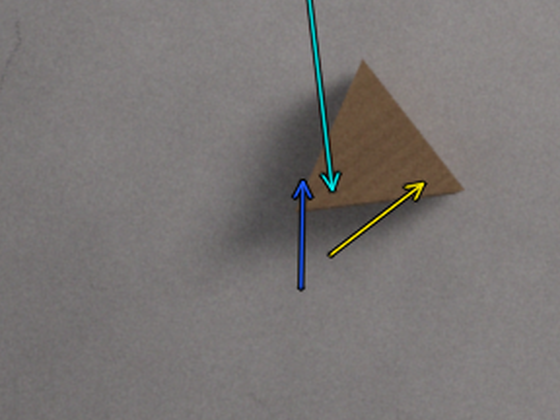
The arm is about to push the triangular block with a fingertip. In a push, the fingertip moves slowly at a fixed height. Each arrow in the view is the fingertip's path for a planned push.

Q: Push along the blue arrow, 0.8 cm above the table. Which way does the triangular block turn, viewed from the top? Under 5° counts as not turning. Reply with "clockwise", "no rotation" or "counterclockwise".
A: clockwise
